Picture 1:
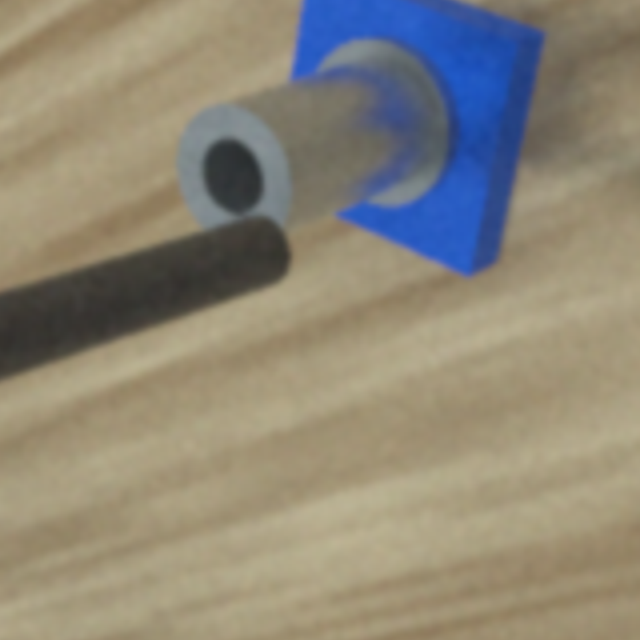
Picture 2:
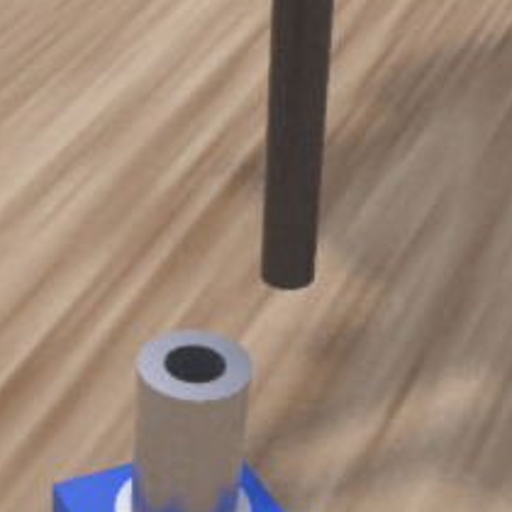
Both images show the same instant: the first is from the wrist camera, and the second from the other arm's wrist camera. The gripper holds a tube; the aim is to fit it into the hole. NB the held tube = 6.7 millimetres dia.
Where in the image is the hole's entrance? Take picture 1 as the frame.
(232, 176)
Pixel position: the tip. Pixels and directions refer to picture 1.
(262, 250)
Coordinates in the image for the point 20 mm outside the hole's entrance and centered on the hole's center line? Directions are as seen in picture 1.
(91, 229)
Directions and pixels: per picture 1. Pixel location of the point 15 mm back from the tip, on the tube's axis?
(147, 288)
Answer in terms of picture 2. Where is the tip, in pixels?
(287, 275)
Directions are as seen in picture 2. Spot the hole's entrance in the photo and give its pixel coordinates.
(195, 364)
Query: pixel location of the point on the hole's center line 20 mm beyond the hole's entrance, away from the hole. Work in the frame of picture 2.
(206, 225)
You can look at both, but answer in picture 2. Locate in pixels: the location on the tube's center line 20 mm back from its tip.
(295, 124)
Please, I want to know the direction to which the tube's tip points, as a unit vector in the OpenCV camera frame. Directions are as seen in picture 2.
[0.00, 0.74, 0.67]
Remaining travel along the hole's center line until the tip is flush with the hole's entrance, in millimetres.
10 mm
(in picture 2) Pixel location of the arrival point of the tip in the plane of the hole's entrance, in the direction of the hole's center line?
(278, 342)
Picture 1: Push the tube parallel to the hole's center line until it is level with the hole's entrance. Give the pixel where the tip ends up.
(329, 221)
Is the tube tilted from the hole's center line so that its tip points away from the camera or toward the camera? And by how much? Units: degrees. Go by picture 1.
0°
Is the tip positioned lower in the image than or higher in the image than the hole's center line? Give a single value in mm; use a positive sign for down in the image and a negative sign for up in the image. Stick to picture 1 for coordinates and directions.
+7
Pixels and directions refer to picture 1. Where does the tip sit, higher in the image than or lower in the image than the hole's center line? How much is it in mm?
lower, 7 mm
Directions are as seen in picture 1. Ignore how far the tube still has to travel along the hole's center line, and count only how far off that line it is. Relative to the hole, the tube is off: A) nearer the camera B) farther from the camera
A
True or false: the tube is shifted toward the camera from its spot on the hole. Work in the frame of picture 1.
True
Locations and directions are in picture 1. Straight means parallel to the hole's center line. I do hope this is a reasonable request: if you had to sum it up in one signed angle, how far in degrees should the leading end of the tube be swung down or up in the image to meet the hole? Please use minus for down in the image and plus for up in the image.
+4°
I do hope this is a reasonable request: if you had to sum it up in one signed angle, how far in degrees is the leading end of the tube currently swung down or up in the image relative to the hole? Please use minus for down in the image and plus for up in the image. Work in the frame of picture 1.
-4°
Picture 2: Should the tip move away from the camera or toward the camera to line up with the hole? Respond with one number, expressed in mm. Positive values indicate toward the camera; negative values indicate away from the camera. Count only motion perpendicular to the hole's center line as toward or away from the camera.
+6
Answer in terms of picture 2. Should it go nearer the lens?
Yes
